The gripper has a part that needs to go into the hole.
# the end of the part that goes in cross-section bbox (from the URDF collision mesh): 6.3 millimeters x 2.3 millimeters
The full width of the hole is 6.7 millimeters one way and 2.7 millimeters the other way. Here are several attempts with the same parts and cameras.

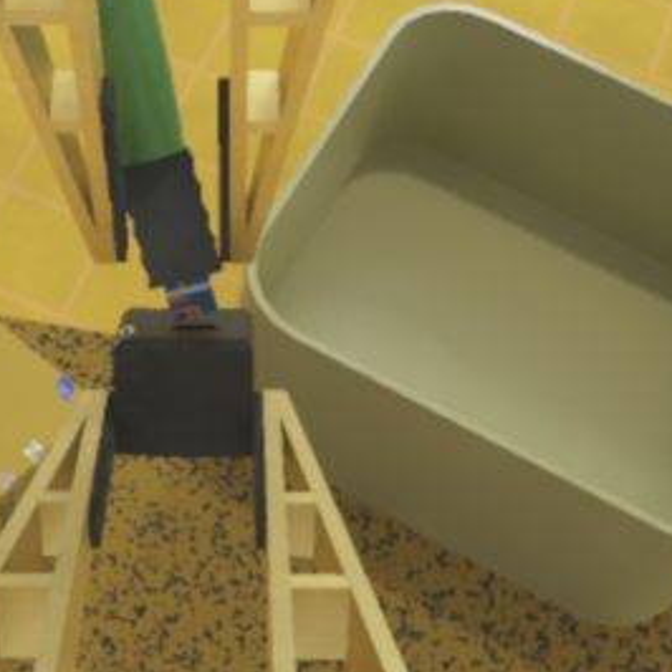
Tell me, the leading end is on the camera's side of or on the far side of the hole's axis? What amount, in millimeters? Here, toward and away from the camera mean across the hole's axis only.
far side, 1.3 mm

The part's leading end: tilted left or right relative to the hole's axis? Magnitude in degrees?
right, 15°

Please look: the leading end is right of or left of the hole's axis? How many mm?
0.0 mm

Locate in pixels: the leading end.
[195, 313]

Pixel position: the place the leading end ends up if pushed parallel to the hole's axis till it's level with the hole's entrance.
[195, 324]

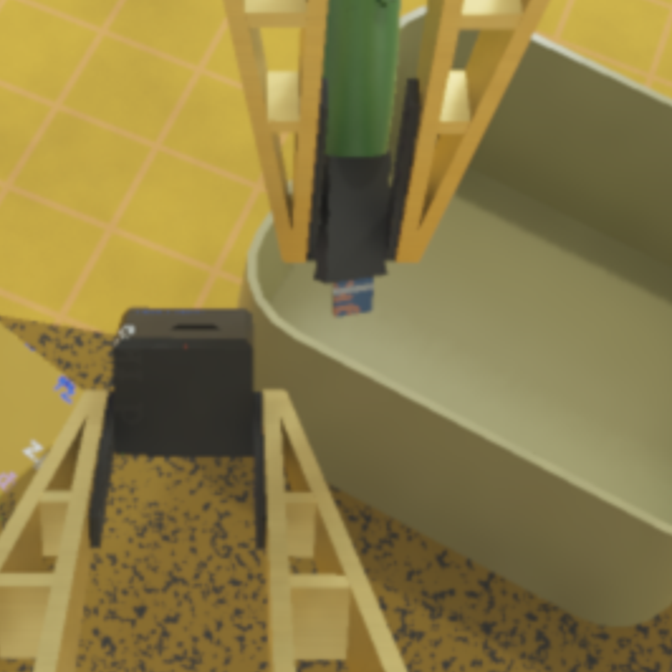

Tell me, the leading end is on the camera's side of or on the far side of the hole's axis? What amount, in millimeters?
far side, 4.3 mm

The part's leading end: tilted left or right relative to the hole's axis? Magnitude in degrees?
0°

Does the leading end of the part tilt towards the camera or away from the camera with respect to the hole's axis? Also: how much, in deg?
0°

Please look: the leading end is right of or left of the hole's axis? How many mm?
right, 20.5 mm

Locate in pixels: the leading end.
[349, 312]

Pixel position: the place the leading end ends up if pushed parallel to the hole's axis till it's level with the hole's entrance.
[349, 320]

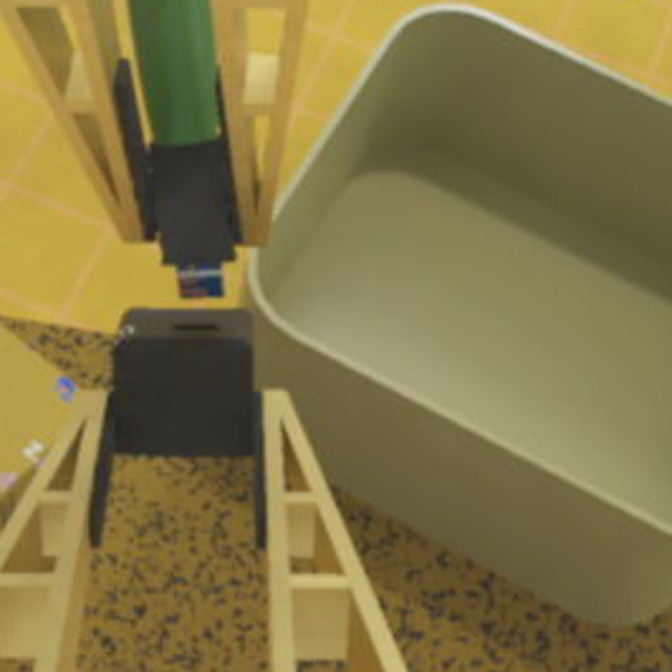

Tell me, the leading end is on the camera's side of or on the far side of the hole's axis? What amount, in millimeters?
far side, 5.1 mm

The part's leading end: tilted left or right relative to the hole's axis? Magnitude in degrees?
right, 6°

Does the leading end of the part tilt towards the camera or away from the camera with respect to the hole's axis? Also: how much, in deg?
away, 3°

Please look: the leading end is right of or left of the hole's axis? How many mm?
right, 1.0 mm

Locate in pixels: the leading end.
[203, 296]

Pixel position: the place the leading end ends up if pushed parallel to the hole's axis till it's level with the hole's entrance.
[203, 316]

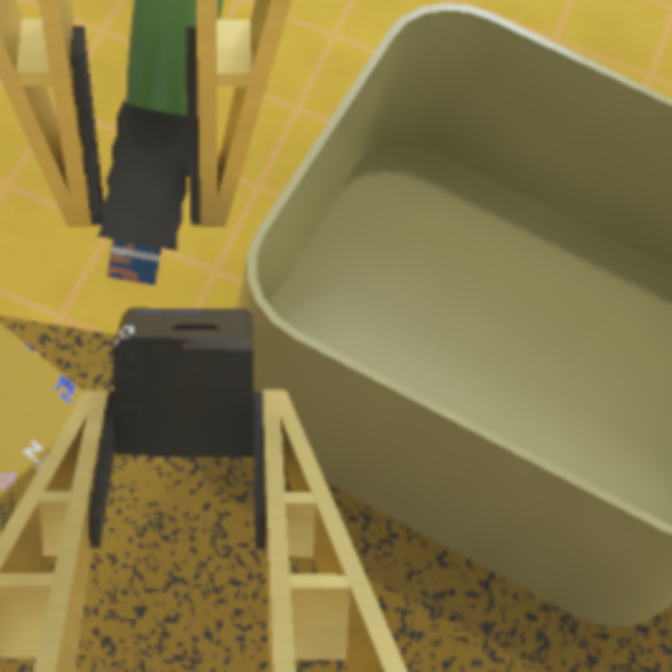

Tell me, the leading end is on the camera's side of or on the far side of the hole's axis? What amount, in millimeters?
camera's side, 6.6 mm

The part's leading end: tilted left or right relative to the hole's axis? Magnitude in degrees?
left, 10°

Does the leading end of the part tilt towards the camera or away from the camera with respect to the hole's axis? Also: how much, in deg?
towards, 2°

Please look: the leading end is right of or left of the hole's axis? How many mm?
left, 8.2 mm

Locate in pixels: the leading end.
[131, 280]

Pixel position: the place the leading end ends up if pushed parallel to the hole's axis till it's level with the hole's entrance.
[132, 342]

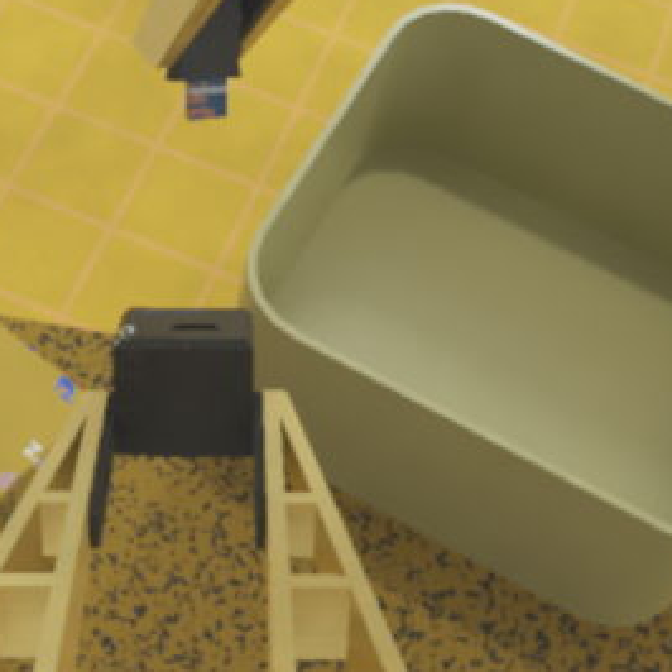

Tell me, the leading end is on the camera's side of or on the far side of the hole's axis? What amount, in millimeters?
far side, 3.1 mm

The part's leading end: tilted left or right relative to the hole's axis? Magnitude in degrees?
0°

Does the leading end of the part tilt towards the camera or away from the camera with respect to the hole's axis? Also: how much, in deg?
0°

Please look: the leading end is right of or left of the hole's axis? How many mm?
right, 1.2 mm

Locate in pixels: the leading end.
[203, 118]

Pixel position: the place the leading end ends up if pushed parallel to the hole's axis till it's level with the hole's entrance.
[204, 320]

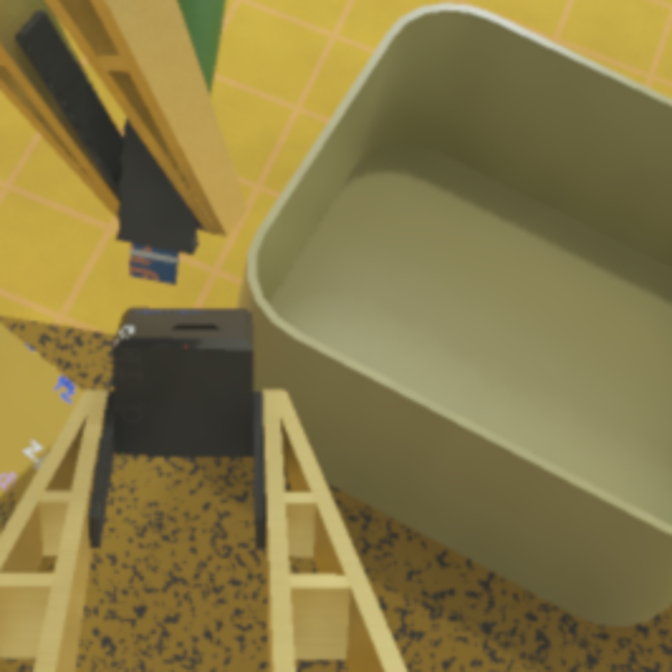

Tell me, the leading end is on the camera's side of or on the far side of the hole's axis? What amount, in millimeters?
camera's side, 5.4 mm

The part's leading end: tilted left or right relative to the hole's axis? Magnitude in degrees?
left, 5°

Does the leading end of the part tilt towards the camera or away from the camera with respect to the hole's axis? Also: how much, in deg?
away, 15°

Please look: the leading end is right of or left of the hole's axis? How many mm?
left, 5.3 mm

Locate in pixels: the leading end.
[154, 276]

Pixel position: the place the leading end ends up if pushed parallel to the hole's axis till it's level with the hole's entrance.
[155, 339]

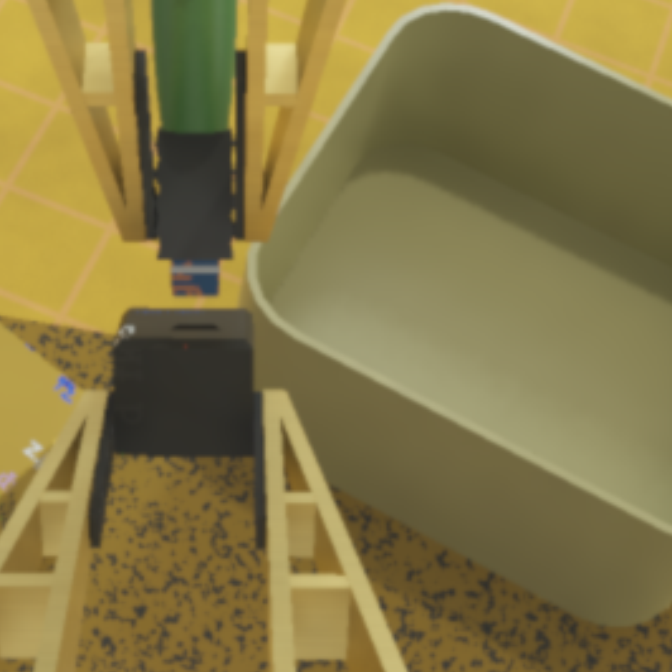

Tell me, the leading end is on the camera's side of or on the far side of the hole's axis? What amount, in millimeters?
0.0 mm

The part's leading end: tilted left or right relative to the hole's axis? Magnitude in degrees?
0°

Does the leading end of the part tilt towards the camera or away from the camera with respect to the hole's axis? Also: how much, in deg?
0°

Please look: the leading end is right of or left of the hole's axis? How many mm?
0.0 mm

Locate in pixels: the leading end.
[195, 294]

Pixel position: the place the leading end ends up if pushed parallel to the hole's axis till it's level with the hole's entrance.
[195, 327]

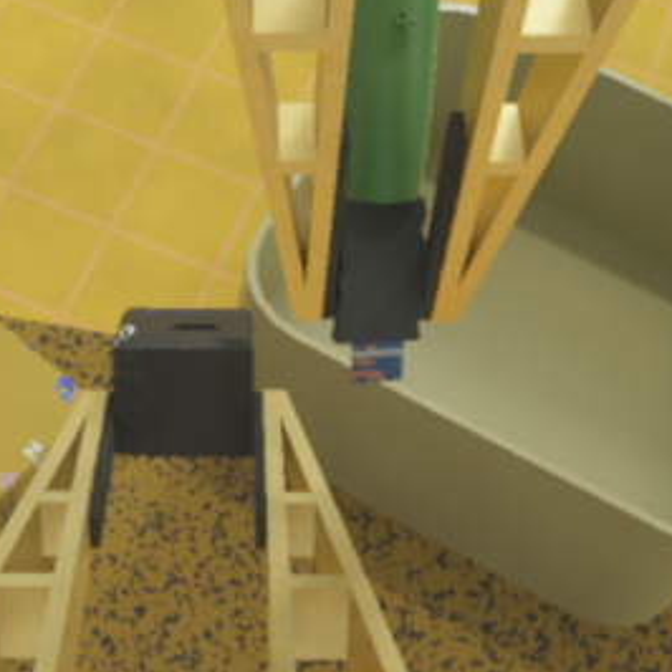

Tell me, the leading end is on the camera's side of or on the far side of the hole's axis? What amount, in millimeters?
camera's side, 21.3 mm

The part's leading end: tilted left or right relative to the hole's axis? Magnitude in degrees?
0°

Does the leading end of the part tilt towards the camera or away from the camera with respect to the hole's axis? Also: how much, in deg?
0°

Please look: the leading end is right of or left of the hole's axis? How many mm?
right, 22.3 mm

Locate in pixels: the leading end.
[374, 379]

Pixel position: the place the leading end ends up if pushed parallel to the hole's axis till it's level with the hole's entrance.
[373, 380]
